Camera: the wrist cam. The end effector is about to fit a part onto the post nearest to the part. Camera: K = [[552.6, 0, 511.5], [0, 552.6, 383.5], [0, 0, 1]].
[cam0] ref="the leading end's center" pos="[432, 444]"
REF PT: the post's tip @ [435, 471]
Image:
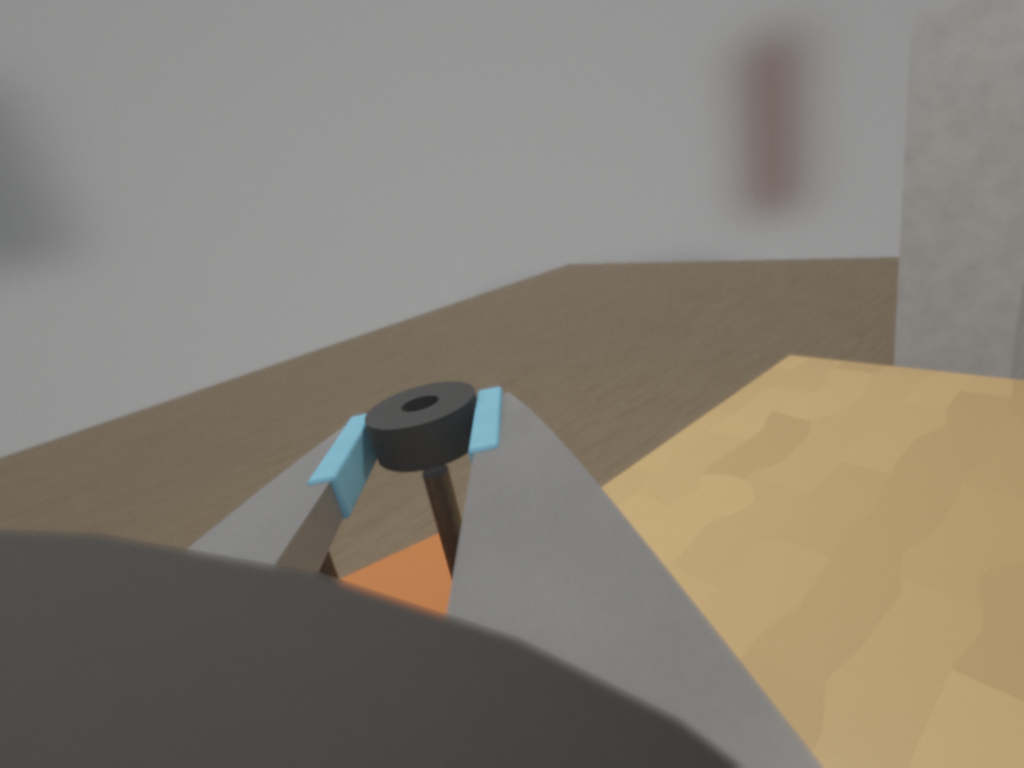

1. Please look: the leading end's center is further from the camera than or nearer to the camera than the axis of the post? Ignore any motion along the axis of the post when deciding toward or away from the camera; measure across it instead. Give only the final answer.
Nearer

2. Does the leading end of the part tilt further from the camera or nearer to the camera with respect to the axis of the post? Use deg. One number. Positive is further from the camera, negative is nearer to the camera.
0

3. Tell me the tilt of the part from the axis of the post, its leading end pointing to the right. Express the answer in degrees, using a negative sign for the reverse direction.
2

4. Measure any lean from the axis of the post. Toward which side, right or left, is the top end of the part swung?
left

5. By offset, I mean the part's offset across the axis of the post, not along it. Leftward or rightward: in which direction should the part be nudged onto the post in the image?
Leftward

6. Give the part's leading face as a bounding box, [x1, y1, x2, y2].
[378, 419, 485, 473]

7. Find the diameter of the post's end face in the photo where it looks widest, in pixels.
27 px

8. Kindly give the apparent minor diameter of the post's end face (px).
12 px

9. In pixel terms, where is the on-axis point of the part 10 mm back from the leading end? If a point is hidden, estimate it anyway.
[420, 404]

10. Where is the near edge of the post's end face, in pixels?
[436, 477]

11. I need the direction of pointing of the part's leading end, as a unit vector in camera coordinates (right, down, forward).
[0.21, 0.92, 0.34]

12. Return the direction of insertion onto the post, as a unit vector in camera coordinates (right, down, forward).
[0.19, 0.92, 0.34]

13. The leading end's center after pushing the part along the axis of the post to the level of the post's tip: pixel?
[439, 471]

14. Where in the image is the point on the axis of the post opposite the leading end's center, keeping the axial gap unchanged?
[427, 443]

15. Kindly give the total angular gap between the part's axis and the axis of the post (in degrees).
2°
